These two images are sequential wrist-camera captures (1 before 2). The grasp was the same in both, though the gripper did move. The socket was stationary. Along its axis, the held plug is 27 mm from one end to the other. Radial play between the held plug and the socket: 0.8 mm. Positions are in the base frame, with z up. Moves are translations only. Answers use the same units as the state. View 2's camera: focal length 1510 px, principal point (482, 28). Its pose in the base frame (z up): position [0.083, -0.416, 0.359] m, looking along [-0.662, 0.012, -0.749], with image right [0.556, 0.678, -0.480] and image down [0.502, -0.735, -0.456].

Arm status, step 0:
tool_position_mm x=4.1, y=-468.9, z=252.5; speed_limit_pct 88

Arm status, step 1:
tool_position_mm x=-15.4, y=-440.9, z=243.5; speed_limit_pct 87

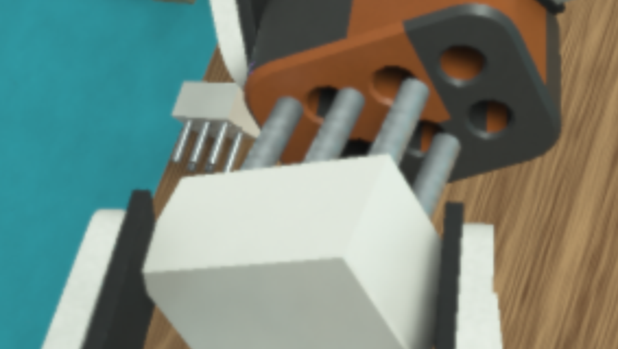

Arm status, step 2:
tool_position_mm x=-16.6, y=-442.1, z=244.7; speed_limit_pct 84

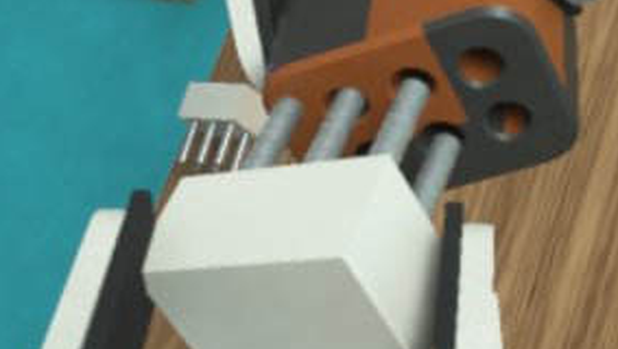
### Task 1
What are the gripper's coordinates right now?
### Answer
x=-16.6, y=-442.1, z=244.7
